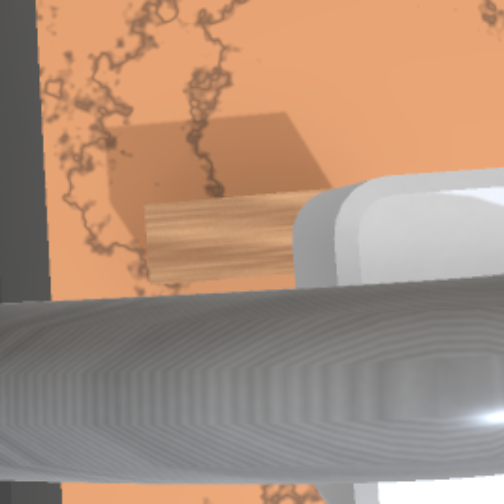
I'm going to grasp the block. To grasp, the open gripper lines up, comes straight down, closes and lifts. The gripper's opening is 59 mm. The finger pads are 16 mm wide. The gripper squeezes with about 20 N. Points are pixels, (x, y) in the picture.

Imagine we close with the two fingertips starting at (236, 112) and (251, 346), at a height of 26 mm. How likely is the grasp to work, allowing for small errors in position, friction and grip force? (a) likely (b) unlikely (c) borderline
c
